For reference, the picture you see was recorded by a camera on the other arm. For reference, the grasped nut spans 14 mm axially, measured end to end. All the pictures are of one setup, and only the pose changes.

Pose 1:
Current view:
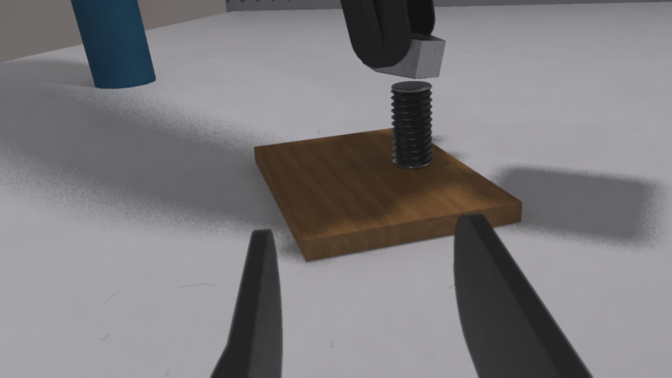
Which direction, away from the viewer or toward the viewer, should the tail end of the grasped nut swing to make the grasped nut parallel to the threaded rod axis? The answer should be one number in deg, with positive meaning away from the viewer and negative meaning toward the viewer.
-2

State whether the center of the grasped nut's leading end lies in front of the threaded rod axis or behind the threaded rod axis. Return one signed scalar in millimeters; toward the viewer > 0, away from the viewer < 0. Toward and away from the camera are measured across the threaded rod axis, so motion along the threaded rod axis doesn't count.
-1.3

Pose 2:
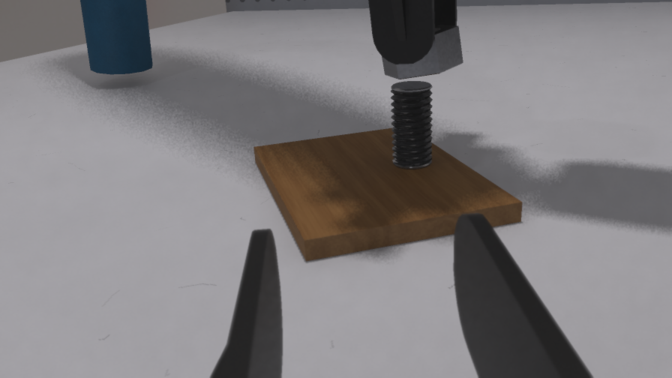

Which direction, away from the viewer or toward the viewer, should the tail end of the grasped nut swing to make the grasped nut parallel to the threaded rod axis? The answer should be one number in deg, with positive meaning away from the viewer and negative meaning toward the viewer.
-1

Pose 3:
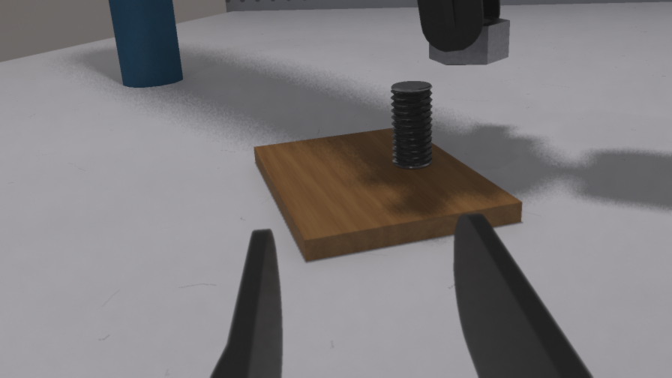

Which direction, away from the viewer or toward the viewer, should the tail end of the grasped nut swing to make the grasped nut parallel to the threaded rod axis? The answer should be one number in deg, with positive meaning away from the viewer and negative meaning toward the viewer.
+1

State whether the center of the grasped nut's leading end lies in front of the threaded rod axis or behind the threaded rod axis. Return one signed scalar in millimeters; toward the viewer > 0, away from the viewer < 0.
-8.5

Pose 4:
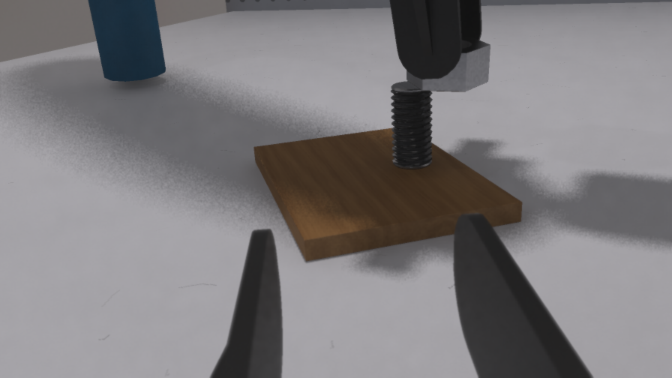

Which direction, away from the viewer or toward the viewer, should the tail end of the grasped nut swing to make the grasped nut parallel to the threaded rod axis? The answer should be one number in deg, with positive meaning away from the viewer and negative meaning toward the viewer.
+4

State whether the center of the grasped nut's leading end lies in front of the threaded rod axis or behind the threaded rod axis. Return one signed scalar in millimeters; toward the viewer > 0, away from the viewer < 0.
+4.7

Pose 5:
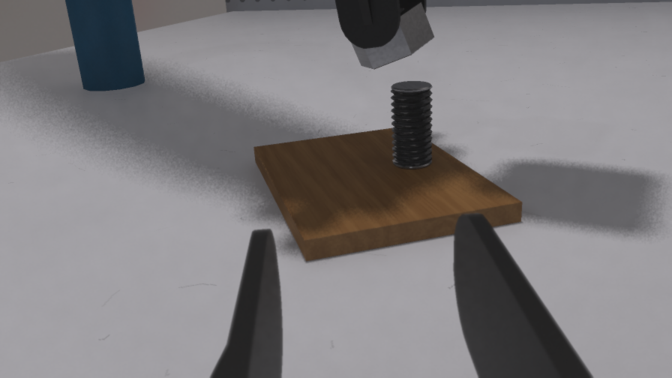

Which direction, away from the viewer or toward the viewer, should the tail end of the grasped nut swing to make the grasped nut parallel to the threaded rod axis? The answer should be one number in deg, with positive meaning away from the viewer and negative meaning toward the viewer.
+3

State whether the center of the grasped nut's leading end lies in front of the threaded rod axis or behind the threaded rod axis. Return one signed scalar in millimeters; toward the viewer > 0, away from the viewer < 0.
-0.1

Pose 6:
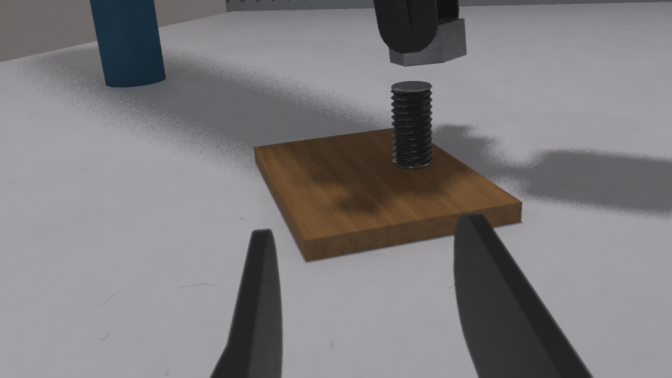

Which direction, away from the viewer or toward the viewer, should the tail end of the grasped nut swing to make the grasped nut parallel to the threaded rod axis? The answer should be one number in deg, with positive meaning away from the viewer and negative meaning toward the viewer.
-2

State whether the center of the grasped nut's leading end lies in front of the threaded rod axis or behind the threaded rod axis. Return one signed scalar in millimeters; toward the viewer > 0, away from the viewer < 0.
-9.4

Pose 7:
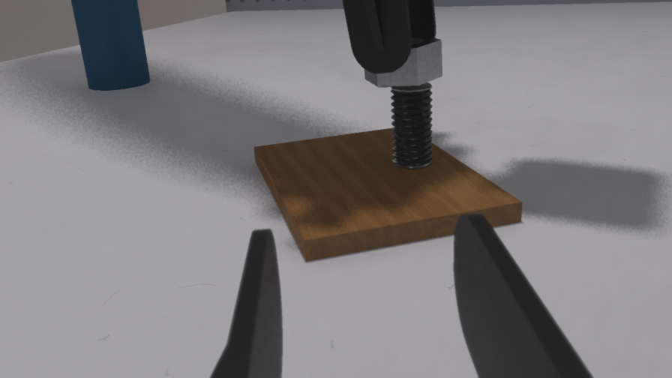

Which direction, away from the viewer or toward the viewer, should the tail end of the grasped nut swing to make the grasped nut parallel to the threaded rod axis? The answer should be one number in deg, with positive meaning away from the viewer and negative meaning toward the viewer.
+2

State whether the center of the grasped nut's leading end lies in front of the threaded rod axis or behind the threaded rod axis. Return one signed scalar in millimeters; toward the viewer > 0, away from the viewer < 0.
-0.9

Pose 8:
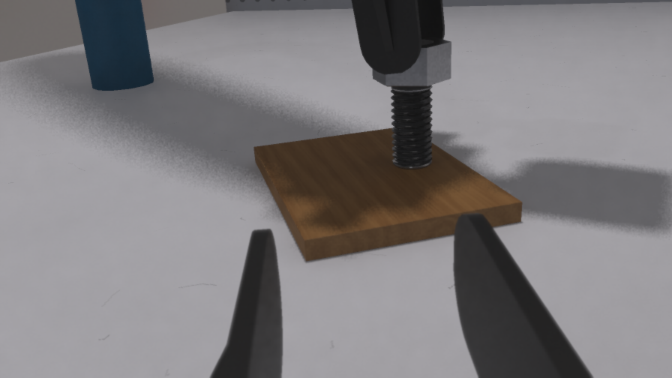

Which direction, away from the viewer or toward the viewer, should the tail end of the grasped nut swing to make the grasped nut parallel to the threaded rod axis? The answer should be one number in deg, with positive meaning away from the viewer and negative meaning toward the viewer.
0

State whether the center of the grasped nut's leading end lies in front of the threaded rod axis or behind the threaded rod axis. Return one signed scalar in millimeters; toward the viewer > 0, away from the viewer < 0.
0.0
